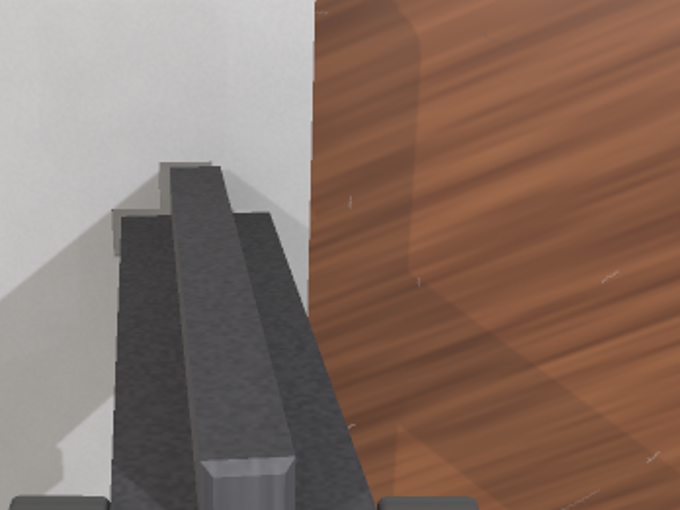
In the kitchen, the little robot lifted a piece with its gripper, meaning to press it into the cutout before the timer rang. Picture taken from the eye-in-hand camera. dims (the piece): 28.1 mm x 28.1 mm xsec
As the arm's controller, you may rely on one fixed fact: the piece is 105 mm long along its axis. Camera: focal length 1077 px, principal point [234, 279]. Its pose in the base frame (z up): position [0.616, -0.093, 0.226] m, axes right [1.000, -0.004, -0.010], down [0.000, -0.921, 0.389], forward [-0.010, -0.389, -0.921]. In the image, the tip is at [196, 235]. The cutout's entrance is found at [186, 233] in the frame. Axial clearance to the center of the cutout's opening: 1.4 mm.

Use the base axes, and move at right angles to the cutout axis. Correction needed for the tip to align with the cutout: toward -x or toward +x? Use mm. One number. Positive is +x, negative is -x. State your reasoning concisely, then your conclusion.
Move to the right ≈ -1.8 mm, along [0.99, -0.14, 0.00]
Move away from the viewer ≈ 0.3 mm, along [-0.14, -0.99, 0.00]
x: -1.8 × 0.99 + 0.3 × -0.14 = -1.8 mm
Answer: -1.8
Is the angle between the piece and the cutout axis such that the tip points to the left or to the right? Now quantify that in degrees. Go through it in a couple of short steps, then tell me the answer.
Tip at [196, 235]
50 mm back along its center line: [213, 348]
If it were straight, that would be at [181, 353]
The difference has a component of 30.4 px to the right
At about 6.7 px/mm, that's 30.4 / 6.7 = 4.5 mm
Its tail end leans asin(4.5 / 50) = 5° that way, so its tip points to the left
Answer: 5° left
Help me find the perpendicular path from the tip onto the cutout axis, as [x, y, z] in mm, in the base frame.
[-1.8, 0.0, 0.0]
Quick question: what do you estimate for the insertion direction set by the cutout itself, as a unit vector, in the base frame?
[0.00, 0.00, -1.00]
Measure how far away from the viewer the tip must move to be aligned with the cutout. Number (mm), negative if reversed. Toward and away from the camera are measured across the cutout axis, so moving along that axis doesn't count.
0.3
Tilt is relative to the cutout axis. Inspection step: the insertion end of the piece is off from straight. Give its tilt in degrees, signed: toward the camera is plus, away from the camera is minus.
-2°
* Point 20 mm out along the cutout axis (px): [181, 272]
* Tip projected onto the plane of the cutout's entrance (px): [196, 232]
